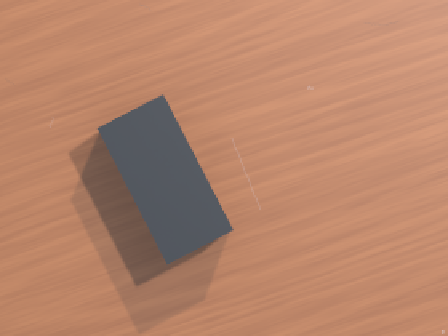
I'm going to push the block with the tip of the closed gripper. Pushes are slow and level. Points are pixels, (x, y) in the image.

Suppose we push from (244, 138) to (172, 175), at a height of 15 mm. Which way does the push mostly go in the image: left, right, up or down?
left

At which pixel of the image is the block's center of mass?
(165, 179)

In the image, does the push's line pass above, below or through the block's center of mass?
Through it

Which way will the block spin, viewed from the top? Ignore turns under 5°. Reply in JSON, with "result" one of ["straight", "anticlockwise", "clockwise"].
{"result": "straight"}
